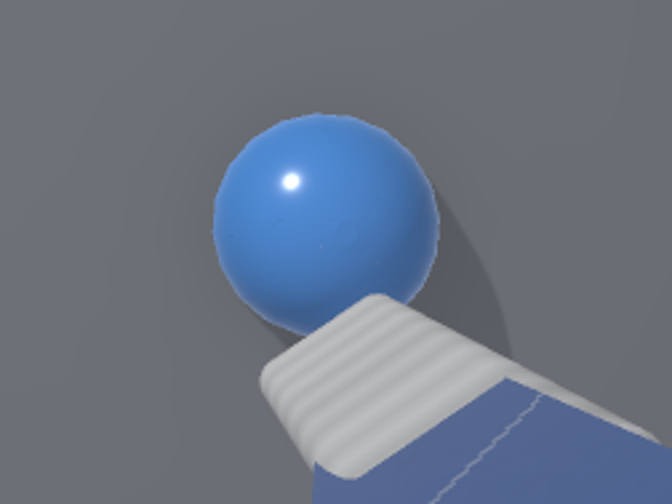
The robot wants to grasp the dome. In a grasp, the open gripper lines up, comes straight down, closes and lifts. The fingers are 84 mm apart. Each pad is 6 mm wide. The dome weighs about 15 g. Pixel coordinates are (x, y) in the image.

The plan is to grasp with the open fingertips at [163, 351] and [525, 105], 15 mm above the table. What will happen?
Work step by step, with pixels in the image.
Way in: clear.
The fingers overlap it by 8 mm from their tips.
They meet a corner or a slope.
That's too steep for friction to hold.
Answer: It slips out of the fingers as they lift.
